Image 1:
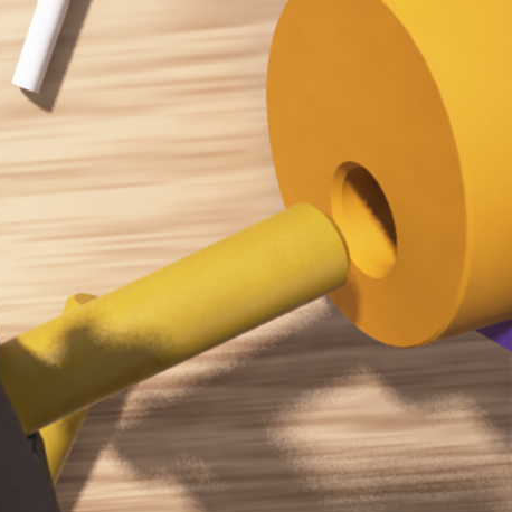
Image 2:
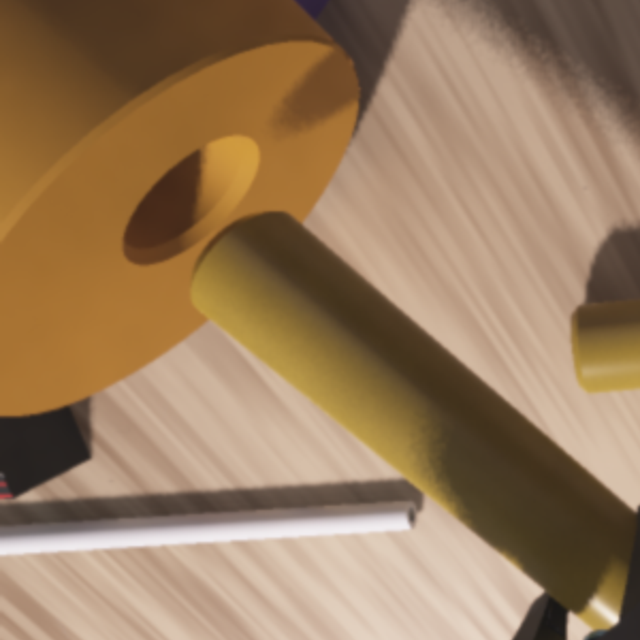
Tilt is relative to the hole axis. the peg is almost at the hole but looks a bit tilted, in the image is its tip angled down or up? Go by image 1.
its tip is angled up.

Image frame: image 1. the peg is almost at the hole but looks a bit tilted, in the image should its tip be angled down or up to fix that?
its tip should be angled down.

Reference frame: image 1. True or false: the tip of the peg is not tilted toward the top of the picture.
False

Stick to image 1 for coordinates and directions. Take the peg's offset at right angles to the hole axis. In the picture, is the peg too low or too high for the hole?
It's too low in the picture.

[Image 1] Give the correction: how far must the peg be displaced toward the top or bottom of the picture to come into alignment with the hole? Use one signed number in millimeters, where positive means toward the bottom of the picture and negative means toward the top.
-2.4 mm

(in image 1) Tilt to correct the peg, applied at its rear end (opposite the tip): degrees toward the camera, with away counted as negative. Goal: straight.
-6°

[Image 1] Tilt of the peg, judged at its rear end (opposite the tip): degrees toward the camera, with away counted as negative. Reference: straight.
6°

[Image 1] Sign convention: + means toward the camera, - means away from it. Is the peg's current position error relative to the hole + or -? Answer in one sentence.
The error is +.
